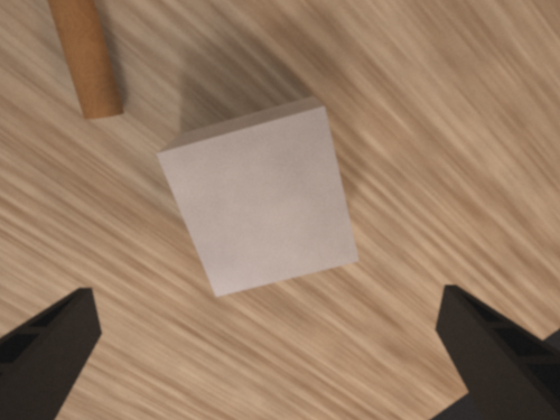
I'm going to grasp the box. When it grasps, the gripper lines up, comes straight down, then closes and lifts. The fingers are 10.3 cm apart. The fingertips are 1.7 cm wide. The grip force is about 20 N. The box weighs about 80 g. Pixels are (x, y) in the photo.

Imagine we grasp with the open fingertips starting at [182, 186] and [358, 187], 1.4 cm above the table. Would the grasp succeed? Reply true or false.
true
